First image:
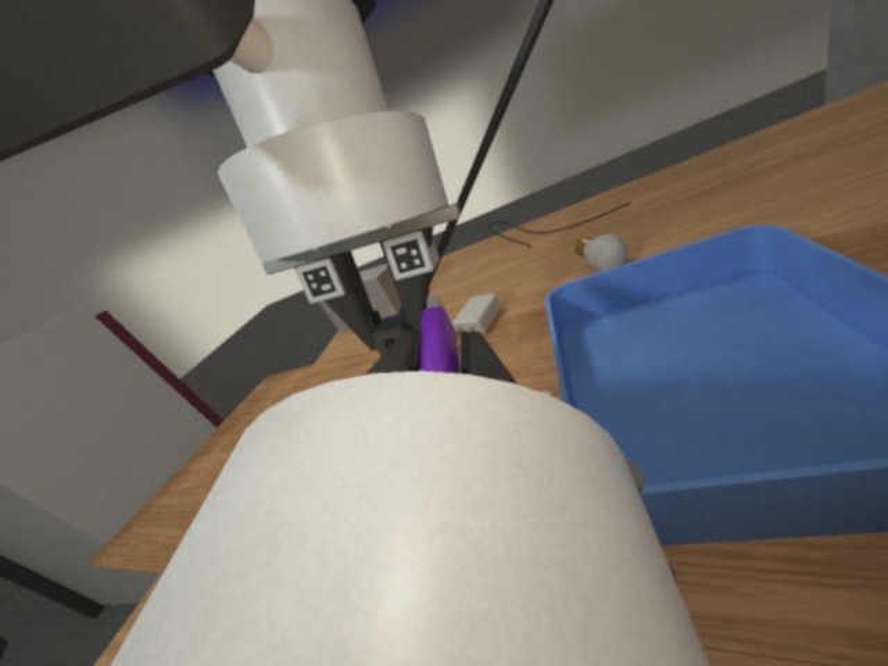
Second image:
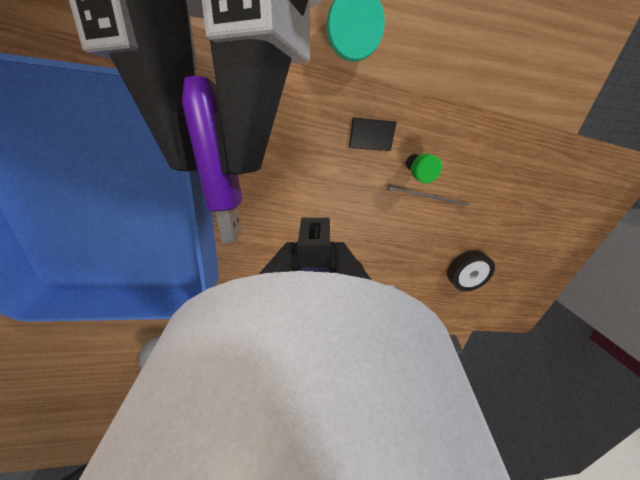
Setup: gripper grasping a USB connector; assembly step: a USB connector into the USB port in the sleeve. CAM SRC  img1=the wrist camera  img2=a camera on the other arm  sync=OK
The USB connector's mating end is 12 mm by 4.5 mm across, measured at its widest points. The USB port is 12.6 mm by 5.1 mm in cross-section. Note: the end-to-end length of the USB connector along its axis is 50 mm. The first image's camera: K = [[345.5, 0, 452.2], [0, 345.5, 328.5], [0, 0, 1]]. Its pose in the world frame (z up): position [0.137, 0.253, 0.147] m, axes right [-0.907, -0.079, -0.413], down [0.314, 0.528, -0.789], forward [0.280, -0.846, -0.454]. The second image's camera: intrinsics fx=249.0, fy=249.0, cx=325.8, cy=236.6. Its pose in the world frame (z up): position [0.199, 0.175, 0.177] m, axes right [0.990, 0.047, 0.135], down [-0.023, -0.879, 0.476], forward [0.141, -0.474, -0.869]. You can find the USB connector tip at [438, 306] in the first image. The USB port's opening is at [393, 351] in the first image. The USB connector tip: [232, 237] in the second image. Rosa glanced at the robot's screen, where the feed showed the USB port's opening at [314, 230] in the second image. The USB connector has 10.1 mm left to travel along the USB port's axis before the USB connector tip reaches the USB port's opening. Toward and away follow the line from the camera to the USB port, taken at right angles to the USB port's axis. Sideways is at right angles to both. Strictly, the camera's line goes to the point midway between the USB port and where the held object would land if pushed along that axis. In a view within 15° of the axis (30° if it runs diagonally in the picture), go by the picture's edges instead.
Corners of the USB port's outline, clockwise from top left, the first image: [383, 340], [393, 337], [402, 361], [392, 363]
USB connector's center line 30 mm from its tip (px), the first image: [440, 355]
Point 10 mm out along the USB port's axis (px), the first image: [387, 361]
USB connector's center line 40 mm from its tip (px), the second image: [208, 117]
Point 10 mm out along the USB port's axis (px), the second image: [313, 211]
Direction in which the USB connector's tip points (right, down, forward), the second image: [0.06, 0.93, 0.36]
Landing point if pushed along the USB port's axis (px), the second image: [238, 257]
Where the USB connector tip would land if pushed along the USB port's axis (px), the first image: [441, 299]

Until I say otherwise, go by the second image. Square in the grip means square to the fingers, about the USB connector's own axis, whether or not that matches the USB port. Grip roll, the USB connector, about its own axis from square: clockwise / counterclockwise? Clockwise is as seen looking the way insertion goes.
Counterclockwise

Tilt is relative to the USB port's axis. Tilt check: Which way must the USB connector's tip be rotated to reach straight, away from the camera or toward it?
The tip must be rotated 17.0° away from the camera.

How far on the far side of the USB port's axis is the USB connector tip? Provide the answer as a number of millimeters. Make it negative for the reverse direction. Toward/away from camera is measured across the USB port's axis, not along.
-11.1

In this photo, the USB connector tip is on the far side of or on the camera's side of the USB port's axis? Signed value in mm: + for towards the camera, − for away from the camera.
+11.1

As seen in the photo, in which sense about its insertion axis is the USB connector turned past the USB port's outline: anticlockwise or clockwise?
anticlockwise

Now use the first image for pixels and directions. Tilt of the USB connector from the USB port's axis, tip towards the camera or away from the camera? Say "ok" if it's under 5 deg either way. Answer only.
Towards
